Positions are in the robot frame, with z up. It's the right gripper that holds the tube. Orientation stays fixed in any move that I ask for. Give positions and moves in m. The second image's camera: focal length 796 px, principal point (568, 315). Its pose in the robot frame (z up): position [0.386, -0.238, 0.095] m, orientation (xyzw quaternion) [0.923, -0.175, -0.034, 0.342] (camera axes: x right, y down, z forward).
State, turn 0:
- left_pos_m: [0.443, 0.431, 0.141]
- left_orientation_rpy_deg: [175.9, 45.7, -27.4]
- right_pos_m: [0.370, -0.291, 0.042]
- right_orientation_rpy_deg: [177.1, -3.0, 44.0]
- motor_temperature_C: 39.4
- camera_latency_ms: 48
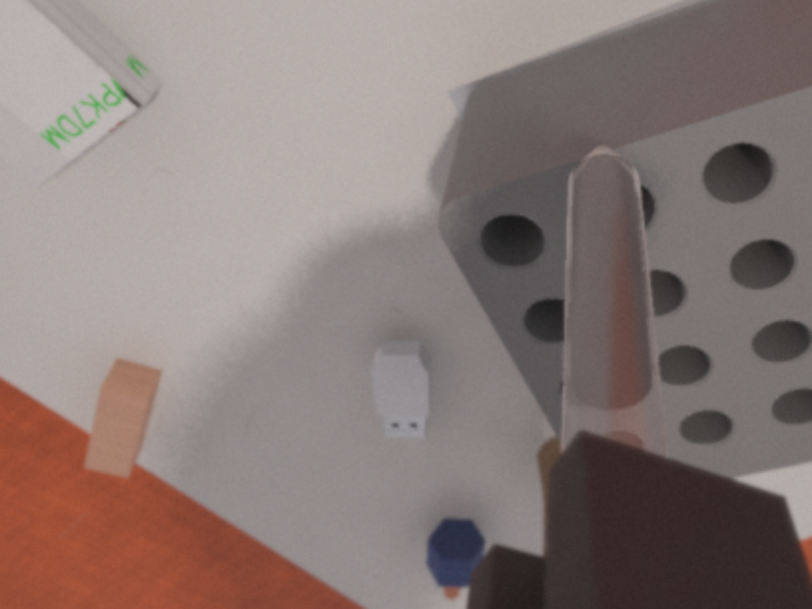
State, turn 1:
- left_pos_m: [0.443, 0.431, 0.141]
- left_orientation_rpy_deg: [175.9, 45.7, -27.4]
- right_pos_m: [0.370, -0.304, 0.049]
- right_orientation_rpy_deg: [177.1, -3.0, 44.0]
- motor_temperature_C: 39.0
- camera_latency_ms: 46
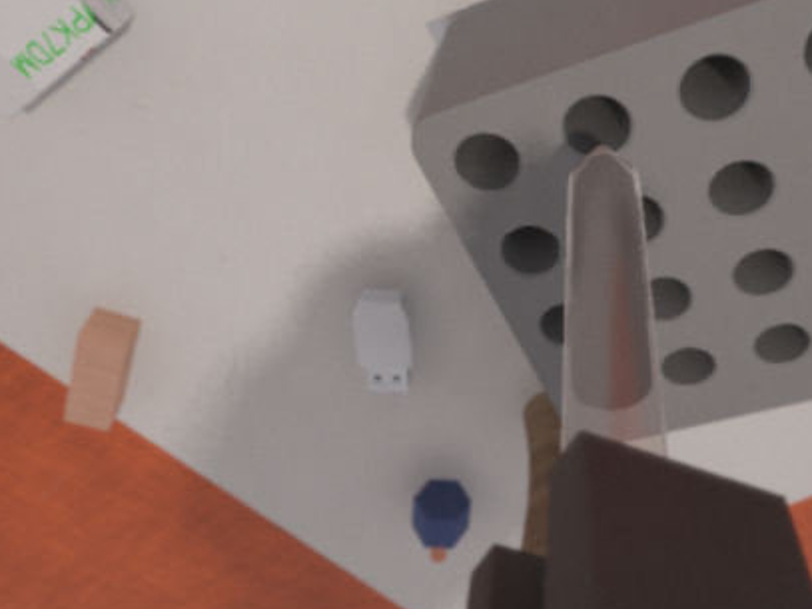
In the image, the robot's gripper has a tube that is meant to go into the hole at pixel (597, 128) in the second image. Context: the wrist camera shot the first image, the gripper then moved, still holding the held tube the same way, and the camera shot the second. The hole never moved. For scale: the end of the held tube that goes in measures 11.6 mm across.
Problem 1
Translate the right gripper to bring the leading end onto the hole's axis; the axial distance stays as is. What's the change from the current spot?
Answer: [-0.001, 0.001, 0.000]
